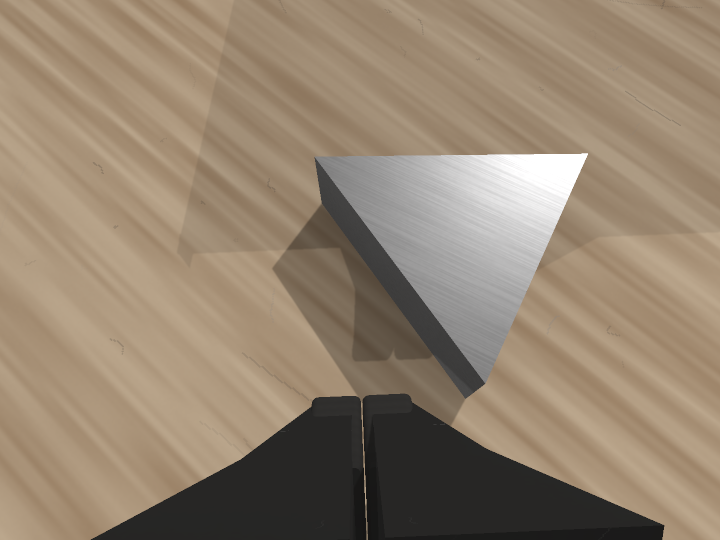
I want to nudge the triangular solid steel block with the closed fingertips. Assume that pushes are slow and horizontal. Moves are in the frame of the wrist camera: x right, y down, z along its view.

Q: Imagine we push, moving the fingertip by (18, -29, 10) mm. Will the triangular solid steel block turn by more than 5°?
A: Yes.
